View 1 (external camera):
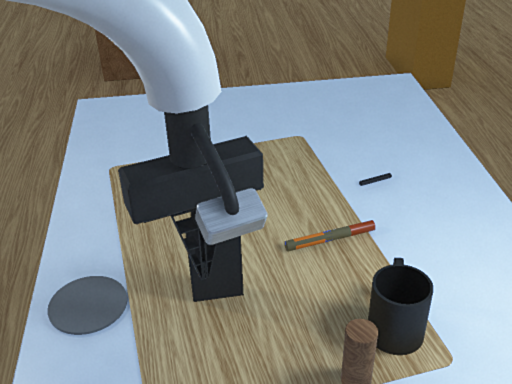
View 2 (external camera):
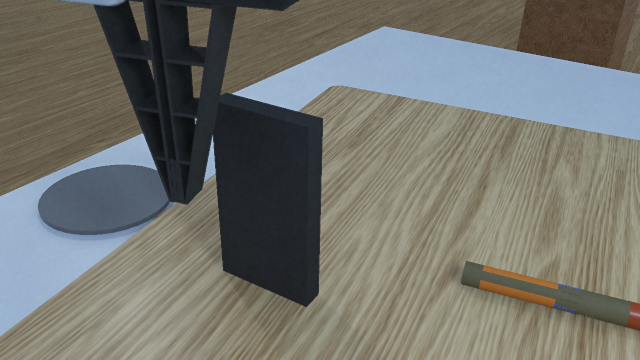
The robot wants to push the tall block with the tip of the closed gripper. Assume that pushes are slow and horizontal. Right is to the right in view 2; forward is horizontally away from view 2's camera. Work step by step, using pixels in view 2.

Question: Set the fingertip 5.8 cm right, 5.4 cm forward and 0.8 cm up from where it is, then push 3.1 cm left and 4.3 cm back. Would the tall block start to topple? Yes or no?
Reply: Center of mass: (267, 202)
Path: (295, 141) to (236, 173)
The push is 9.4 cm up, and the edge of the base is 0.7 cm past the center of mass.
Tipping takes table friction over about 0.1, and most tables have more.
Answer: Yes
